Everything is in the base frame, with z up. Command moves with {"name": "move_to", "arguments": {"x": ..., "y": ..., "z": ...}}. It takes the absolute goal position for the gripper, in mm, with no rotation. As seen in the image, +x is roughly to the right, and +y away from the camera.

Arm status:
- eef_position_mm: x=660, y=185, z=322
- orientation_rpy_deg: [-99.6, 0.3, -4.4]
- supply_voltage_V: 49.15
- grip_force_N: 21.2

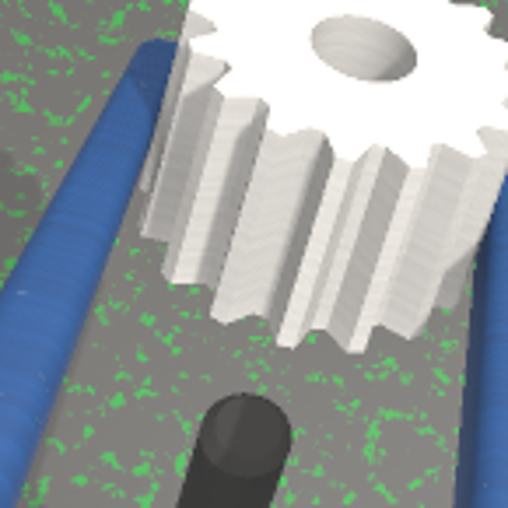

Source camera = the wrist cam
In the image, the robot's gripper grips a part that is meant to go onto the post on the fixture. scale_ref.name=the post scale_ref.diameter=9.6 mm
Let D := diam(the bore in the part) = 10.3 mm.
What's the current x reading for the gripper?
660 mm

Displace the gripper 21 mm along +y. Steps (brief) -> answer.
Now at x=660, y=185, z=322
Move by x=0, y=21, z=0
x: 660 + 0 = 660
y: 185 + 21 = 206
z: 322 + 0 = 322
=> {"name": "move_to", "arguments": {"x": 660, "y": 206, "z": 322}}

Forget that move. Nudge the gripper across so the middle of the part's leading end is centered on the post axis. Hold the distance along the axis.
{"name": "move_to", "arguments": {"x": 660, "y": 180, "z": 322}}
